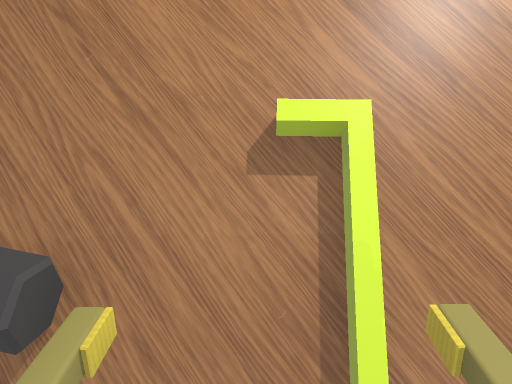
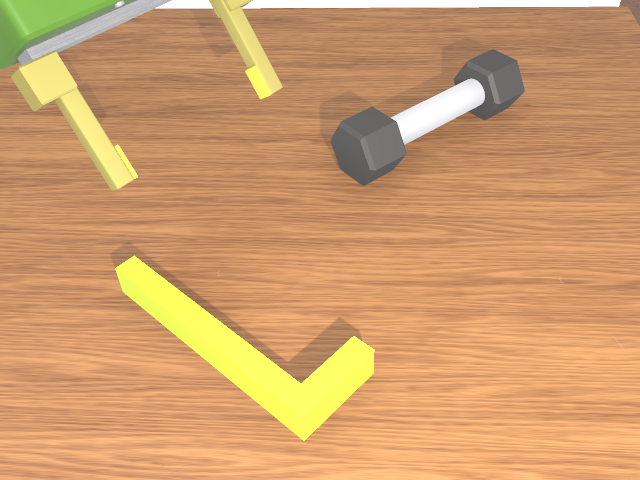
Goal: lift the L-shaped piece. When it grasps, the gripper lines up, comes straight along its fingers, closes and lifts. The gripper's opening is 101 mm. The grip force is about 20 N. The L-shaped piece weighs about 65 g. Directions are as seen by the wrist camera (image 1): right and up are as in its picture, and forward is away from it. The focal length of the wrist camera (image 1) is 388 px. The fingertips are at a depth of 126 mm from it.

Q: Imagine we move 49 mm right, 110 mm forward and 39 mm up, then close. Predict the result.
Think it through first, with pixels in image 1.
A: Open fingertips: (260, 197) and (426, 194)
Their height above the table: 13 mm
Way in: clear.
The fingers overlap it by 16 mm from their tips.
Width at the pads: 15 mm
Once gripped, the pads press on it head-on.
Weight: about 65 g
Center of mass: (349, 207)
The pads can hold that.
Answer: It's held firmly, and lifts cleanly.

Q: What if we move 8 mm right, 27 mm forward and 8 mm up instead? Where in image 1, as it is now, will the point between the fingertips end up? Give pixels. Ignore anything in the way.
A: (286, 276)

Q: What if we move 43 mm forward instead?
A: (265, 286)
